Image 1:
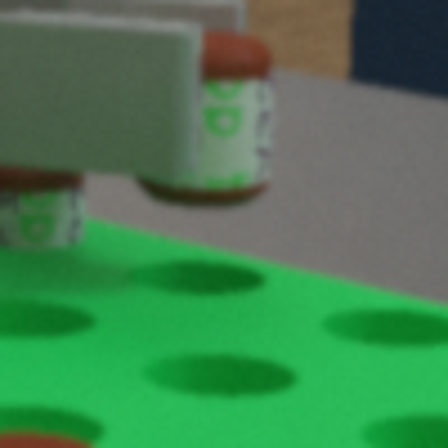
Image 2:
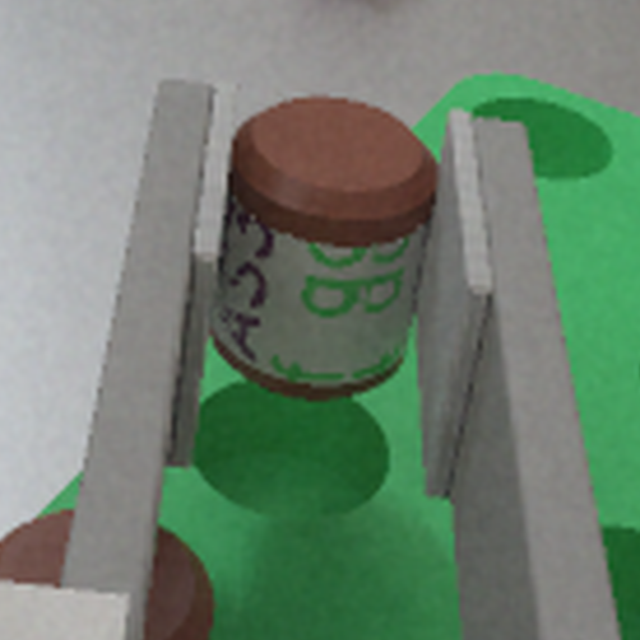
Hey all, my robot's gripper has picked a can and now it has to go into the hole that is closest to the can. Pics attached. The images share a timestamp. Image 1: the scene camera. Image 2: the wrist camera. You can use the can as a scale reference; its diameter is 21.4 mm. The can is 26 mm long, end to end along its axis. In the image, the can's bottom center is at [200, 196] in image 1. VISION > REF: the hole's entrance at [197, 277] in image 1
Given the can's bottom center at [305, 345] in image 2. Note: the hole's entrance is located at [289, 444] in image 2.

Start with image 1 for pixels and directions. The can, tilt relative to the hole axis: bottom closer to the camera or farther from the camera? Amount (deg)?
0°
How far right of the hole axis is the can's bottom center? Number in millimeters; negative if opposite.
0.1
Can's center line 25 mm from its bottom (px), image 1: [205, 42]
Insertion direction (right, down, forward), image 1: [-0.01, 0.98, 0.19]
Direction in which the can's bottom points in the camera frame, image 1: [-0.01, 0.98, 0.19]
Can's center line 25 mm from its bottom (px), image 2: [337, 145]
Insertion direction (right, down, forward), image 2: [-0.13, 0.90, 0.41]
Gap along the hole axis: 13.4 mm
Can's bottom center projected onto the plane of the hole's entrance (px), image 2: [289, 443]
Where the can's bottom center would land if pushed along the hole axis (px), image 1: [198, 277]
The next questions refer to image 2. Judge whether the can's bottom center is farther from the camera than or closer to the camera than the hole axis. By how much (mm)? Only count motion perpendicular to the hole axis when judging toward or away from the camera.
Farther, 0.1 mm
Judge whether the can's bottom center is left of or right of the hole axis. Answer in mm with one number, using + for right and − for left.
0.0
